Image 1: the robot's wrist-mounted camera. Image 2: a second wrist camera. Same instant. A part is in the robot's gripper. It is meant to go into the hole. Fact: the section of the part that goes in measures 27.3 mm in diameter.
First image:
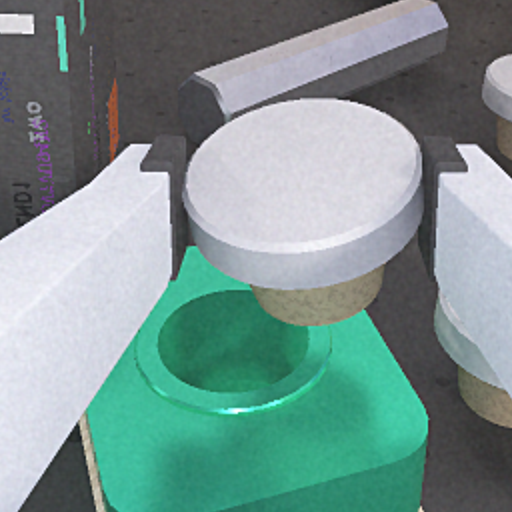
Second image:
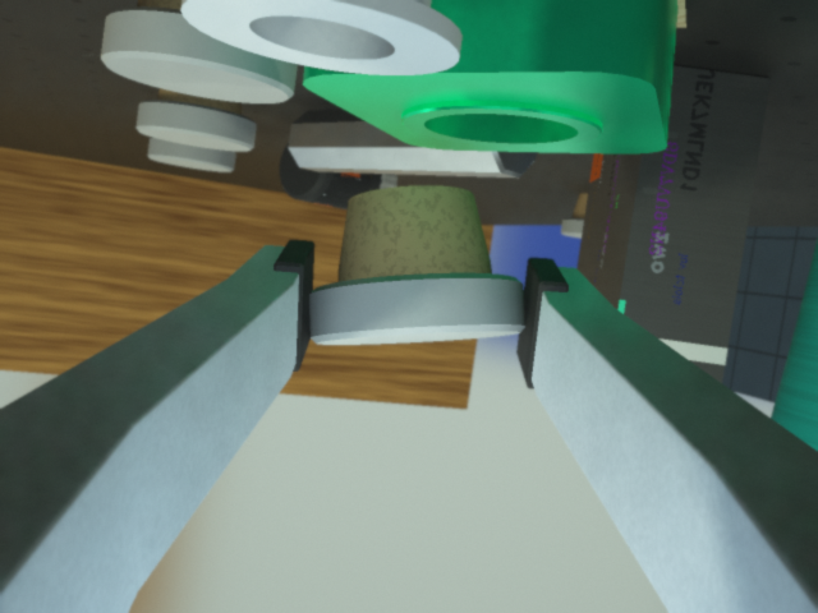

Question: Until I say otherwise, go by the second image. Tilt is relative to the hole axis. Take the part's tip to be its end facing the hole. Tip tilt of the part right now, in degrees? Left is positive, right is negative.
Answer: +7°
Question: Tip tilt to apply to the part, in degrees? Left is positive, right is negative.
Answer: -7°
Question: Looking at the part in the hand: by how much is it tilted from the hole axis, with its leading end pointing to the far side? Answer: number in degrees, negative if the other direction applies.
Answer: +6
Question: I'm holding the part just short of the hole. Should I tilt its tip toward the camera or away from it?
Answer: Toward the camera.
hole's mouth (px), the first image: (233, 338)
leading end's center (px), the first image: (317, 277)
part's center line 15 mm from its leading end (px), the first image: (307, 212)
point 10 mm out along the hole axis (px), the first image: (231, 295)
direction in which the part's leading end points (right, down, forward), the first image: [0.13, 0.76, 0.64]
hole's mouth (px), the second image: (500, 129)
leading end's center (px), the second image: (410, 199)
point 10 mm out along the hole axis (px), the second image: (496, 185)
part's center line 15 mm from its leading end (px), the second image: (415, 282)
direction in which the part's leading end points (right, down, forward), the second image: [-0.05, -1.00, 0.08]
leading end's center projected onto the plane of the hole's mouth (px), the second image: (416, 124)
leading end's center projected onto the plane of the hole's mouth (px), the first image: (316, 336)
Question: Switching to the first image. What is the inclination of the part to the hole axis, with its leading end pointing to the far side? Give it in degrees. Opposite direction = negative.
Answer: +6
